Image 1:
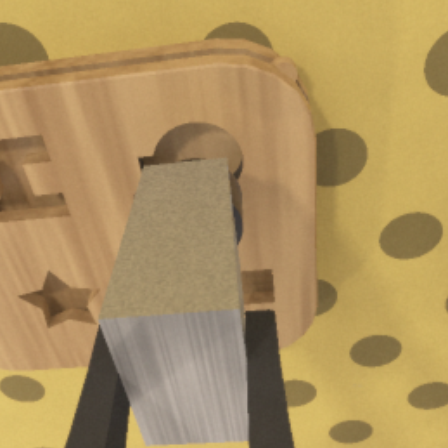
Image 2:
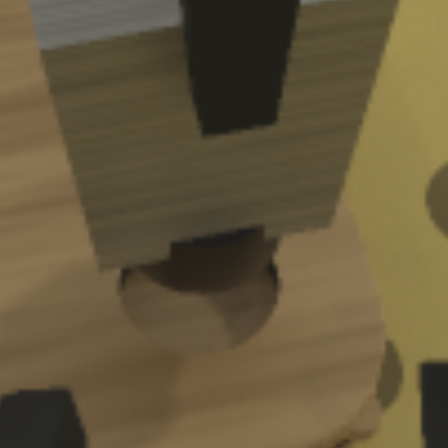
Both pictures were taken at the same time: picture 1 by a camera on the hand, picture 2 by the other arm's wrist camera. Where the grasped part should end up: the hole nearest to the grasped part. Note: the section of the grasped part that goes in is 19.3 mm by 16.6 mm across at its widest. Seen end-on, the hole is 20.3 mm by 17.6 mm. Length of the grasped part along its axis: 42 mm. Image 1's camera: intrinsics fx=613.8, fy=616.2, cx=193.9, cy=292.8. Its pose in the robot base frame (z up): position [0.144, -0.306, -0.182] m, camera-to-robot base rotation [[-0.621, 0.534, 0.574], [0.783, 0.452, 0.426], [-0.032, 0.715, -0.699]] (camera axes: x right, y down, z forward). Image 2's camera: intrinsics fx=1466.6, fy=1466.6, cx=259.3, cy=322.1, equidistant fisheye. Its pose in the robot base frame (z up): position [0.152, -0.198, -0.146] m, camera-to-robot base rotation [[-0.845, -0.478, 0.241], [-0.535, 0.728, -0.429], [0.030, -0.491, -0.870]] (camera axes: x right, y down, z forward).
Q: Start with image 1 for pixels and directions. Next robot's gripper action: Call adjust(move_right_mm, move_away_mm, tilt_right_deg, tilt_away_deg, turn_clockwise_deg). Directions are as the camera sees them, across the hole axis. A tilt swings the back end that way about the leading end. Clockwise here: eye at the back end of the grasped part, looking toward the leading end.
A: adjust(0.0, 0.3, 0, 0, 0)
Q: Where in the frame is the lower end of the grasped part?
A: [196, 195]
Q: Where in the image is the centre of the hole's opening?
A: [198, 162]
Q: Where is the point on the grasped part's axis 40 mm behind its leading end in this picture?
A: [187, 373]
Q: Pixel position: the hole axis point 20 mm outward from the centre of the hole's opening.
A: [194, 229]
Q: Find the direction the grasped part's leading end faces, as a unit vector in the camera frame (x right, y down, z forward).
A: [0.03, -0.71, 0.70]
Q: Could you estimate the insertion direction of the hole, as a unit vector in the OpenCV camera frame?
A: [0.03, -0.71, 0.70]
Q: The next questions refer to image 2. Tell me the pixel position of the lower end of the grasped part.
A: [201, 228]
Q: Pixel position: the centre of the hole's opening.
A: [199, 283]
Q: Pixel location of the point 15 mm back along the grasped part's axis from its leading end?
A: [200, 142]
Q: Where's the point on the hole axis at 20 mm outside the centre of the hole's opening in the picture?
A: [198, 178]
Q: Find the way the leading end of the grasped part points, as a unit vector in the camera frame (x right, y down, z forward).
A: [-0.03, 0.49, 0.87]
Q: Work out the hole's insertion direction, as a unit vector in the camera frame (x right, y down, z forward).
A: [-0.03, 0.49, 0.87]
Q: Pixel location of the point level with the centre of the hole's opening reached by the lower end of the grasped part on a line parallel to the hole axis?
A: [201, 283]
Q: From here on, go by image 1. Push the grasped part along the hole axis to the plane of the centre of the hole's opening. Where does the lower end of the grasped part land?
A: [197, 161]
